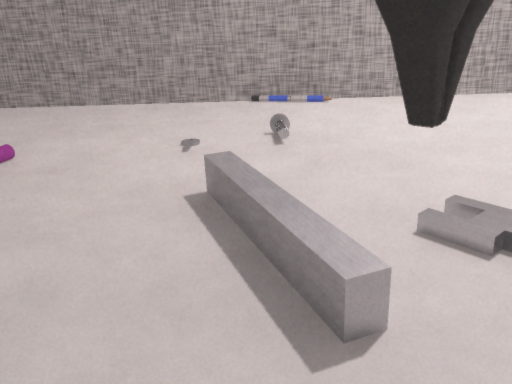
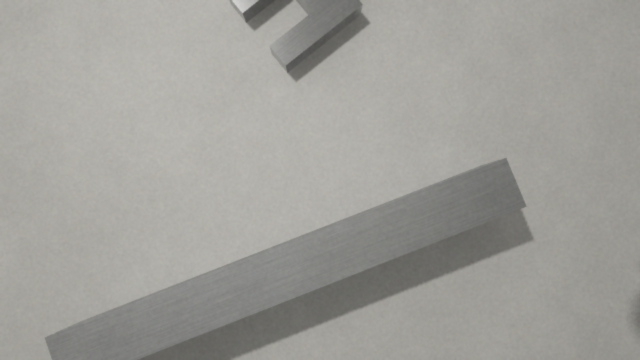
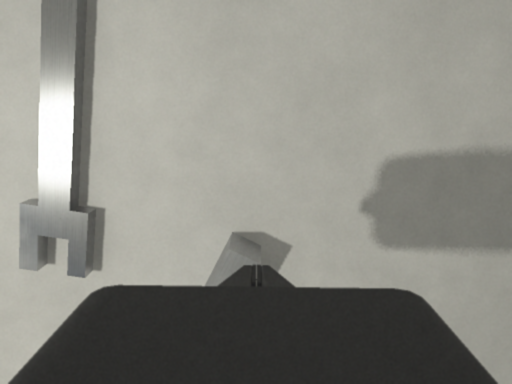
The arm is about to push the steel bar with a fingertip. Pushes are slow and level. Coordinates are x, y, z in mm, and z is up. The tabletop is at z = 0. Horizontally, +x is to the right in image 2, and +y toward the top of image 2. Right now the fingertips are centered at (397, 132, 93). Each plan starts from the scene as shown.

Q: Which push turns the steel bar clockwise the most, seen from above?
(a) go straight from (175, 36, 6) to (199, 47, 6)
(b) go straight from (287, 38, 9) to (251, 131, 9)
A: (b)

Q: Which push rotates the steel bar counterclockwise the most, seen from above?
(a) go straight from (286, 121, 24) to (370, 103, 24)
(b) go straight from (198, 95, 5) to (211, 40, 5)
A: (b)

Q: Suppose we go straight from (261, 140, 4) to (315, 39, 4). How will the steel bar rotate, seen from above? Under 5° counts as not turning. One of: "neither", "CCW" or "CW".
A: CW
